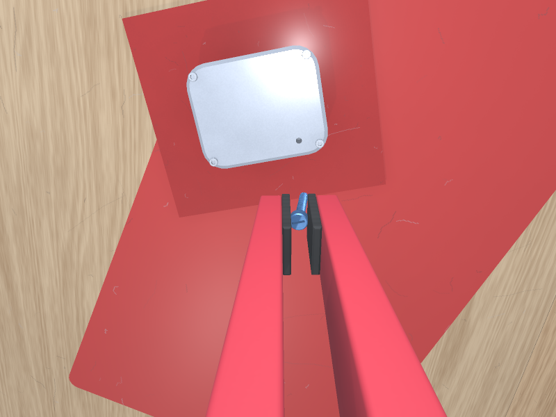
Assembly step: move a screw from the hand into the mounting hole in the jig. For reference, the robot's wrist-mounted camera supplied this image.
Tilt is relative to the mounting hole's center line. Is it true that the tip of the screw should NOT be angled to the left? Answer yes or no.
no
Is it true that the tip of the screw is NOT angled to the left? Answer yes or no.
yes
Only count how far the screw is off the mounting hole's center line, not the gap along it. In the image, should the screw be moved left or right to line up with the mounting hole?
Left
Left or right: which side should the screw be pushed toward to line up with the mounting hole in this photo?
left
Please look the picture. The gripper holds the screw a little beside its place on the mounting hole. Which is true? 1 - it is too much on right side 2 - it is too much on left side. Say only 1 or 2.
1
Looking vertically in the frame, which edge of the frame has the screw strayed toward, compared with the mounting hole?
The bottom edge
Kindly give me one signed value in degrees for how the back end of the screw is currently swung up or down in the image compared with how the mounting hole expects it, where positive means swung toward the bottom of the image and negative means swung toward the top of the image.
+6°
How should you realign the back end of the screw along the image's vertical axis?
Tilt it up
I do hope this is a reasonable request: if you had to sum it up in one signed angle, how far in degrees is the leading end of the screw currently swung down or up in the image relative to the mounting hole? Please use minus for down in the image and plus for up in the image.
+6°
